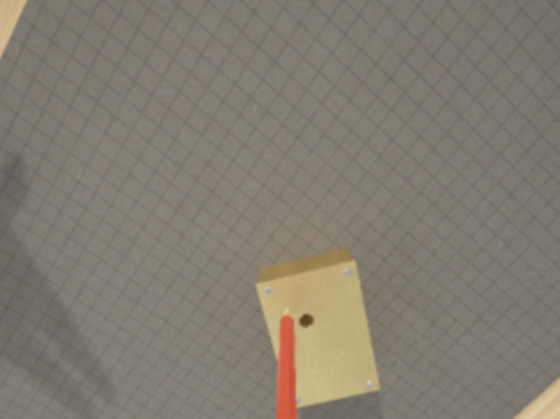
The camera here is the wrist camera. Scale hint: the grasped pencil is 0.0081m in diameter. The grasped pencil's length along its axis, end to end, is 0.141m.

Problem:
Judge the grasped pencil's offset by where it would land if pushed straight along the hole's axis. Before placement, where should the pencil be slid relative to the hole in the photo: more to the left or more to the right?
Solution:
It should be slid more to the right.
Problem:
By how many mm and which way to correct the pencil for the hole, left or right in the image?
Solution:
10.6 mm right
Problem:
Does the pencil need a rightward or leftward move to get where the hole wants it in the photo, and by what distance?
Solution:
Rightward, 10.6 mm
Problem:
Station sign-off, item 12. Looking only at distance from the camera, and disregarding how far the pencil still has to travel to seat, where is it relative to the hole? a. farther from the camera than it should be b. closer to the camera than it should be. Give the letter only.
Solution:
b
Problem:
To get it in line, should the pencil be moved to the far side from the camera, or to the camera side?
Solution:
To the far side from the camera, 8.0 mm.
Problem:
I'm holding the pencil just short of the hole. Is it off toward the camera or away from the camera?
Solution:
It's off toward the camera.
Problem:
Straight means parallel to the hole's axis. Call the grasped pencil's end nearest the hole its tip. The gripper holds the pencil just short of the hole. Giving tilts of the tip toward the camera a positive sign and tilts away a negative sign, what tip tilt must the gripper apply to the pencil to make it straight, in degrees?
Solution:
-7°
